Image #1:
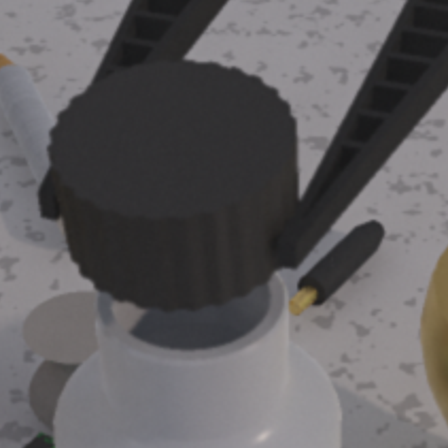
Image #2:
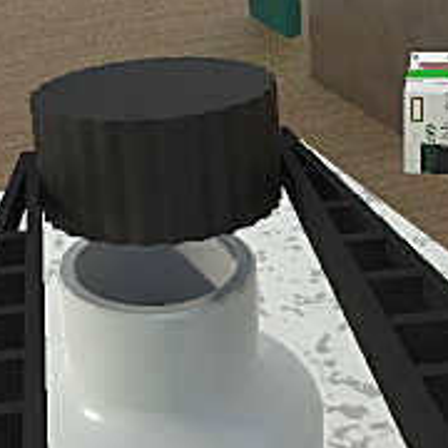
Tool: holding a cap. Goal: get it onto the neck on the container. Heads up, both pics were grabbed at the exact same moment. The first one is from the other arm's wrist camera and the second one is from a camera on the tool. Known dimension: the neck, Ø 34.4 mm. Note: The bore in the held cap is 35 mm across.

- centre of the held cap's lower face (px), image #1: [183, 228]
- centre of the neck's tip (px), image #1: [191, 297]
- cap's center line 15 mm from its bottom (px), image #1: [175, 157]
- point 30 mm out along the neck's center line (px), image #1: [183, 149]
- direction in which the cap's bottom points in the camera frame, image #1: [0.03, 0.62, 0.78]
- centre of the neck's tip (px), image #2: [154, 261]
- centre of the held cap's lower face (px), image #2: [160, 199]
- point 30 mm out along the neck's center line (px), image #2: [141, 100]
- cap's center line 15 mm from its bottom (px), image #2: [153, 112]
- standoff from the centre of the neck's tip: 0.013 m
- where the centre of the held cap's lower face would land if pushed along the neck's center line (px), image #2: [165, 267]
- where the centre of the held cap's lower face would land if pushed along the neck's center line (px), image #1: [187, 288]
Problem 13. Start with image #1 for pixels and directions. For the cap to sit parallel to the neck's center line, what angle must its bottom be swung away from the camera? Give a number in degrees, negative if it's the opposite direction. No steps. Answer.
-5.9
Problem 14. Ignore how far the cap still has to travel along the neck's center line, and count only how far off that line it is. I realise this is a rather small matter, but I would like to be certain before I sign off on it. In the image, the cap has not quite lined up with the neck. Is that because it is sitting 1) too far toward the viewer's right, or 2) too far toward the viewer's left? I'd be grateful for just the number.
2
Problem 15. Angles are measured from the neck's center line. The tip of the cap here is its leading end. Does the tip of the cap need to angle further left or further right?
Further left
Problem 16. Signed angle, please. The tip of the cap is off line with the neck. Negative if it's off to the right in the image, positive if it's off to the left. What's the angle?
-2.6°
